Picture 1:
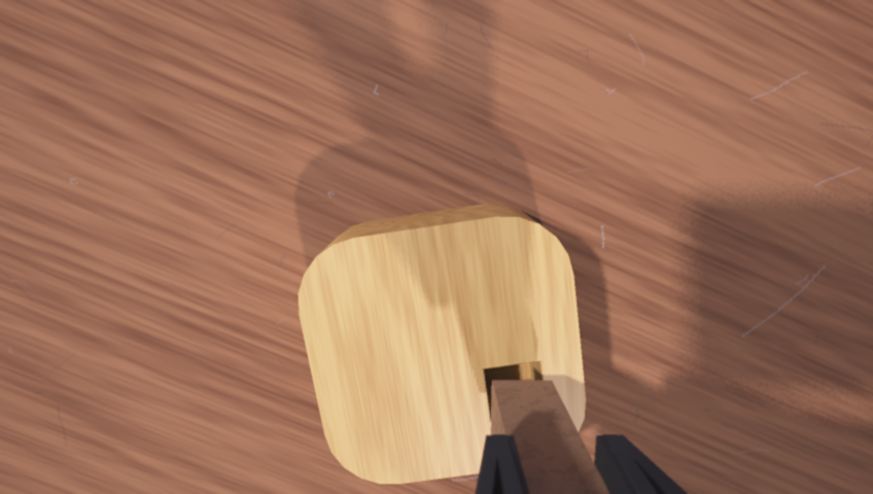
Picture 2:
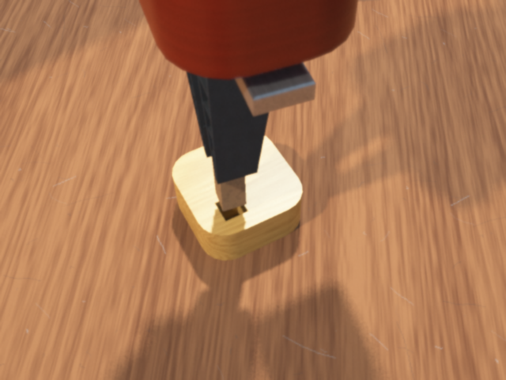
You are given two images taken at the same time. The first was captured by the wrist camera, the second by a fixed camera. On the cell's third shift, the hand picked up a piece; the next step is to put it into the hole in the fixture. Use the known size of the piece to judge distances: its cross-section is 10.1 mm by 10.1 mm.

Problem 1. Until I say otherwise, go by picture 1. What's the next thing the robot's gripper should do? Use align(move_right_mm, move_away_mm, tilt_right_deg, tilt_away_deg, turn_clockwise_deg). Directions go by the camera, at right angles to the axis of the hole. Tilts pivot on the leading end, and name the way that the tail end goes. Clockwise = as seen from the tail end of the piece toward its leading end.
align(0.0, 0.1, 0, 0, -9)
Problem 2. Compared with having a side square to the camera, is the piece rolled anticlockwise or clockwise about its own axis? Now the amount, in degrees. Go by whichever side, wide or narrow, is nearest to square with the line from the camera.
19 deg clockwise
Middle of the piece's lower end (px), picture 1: [520, 407]
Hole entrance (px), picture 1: [515, 391]
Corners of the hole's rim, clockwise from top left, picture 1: [483, 369], [540, 361], [546, 413], [490, 421]
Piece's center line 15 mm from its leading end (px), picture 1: [538, 460]
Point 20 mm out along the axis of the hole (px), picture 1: [537, 456]
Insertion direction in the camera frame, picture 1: [0.00, -0.20, 0.98]
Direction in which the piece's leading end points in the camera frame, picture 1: [0.00, -0.20, 0.98]
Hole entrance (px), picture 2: [231, 207]
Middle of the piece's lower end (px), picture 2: [230, 198]
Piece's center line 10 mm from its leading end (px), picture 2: [229, 183]
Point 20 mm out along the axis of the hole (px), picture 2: [229, 177]
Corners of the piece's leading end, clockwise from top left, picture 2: [215, 192], [238, 185], [246, 204], [223, 211]
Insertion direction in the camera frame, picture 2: [0.02, 0.60, 0.80]
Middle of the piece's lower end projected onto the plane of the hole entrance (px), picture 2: [231, 207]
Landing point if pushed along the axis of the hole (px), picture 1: [515, 391]
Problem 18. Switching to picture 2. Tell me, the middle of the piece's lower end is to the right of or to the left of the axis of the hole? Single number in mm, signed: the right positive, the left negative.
0.1
